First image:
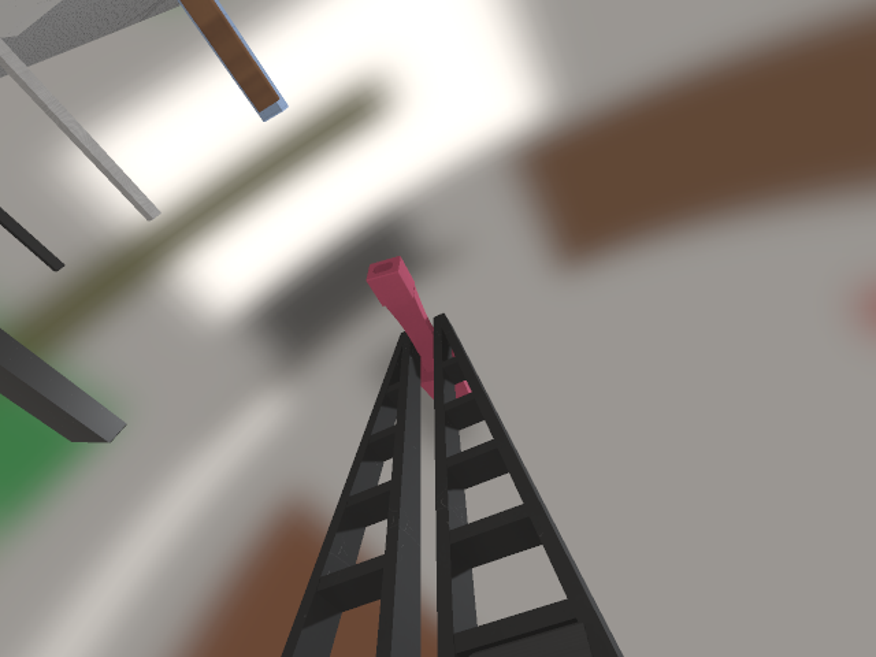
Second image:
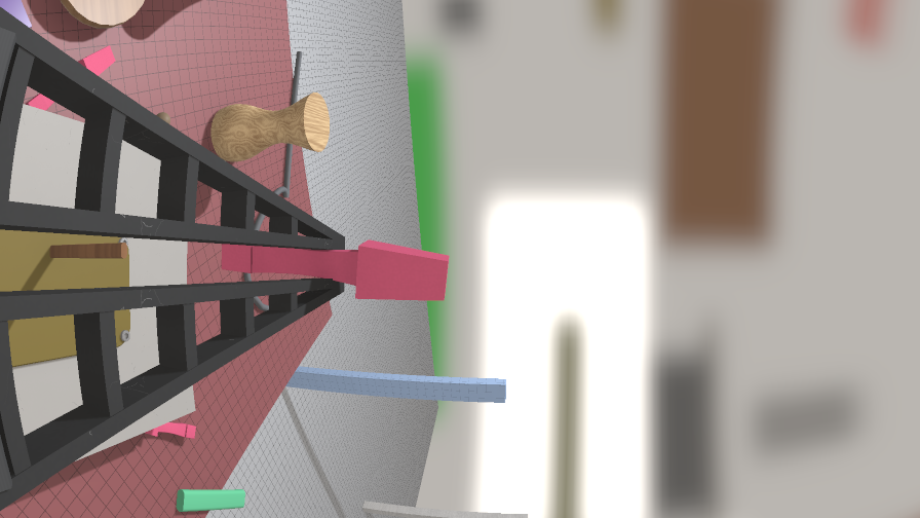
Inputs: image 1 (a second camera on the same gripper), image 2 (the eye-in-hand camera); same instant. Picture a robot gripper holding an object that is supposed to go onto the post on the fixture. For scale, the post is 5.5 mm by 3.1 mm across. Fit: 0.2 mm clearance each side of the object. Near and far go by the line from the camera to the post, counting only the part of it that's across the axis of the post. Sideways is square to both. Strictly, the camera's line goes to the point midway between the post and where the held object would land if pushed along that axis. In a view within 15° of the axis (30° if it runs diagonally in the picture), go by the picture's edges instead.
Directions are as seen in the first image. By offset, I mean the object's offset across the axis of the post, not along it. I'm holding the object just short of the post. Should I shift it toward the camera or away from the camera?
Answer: I should shift it toward the camera.
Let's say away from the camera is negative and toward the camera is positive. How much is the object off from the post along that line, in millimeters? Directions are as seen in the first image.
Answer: -3 mm
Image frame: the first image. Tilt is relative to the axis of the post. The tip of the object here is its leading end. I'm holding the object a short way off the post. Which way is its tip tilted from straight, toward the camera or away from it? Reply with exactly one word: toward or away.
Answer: toward
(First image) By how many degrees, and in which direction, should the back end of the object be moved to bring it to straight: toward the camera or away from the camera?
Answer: 10°, toward the camera
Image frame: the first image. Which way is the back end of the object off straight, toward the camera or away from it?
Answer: Away from the camera, by 10°.
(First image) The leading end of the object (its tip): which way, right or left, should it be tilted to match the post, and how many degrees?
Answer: Left, 3°
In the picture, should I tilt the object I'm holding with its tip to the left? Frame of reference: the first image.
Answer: Yes
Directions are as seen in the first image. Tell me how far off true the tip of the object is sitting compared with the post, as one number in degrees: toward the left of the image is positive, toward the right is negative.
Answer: -3°
